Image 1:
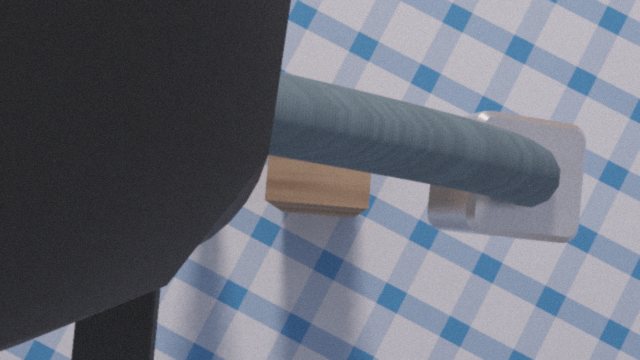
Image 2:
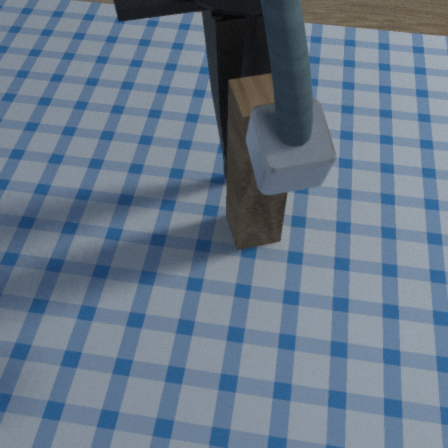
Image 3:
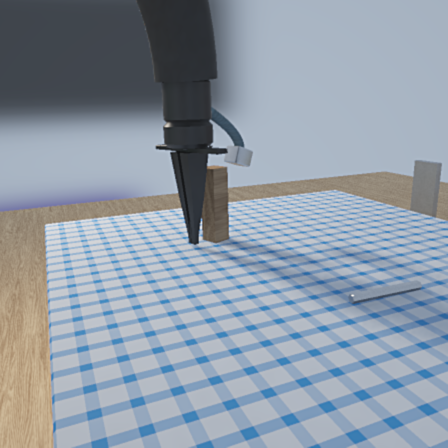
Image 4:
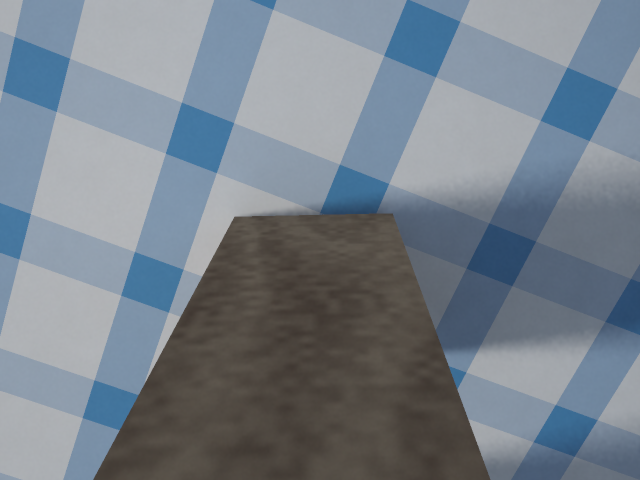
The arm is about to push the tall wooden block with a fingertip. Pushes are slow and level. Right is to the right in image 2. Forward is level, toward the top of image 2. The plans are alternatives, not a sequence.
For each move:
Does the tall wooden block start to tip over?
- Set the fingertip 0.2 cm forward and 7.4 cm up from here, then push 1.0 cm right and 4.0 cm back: Yes.
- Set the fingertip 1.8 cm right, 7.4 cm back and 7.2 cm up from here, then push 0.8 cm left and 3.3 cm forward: Yes.
